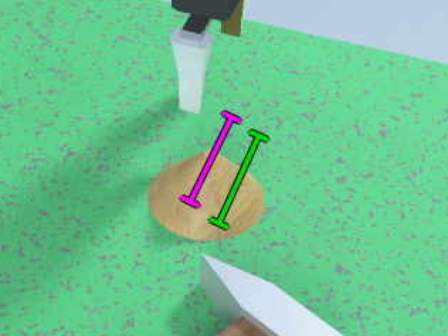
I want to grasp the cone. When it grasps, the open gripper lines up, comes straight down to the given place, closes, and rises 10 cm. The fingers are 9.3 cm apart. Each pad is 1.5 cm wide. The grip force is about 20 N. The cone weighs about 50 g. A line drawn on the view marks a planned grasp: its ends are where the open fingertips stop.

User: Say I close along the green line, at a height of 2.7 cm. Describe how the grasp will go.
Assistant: It slips out as the fingers close.
